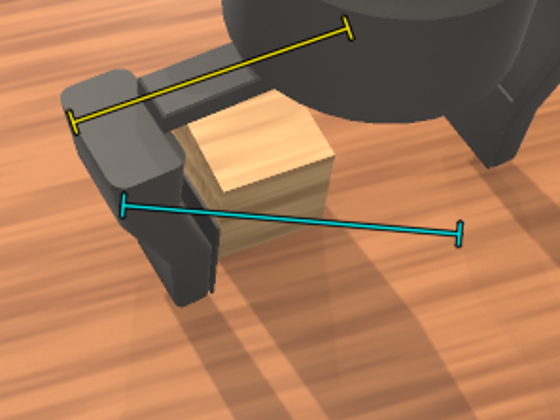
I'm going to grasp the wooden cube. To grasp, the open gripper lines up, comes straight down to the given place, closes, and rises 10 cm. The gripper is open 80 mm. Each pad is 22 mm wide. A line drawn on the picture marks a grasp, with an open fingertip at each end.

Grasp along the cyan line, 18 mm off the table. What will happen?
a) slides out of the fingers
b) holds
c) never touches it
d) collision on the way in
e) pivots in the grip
a
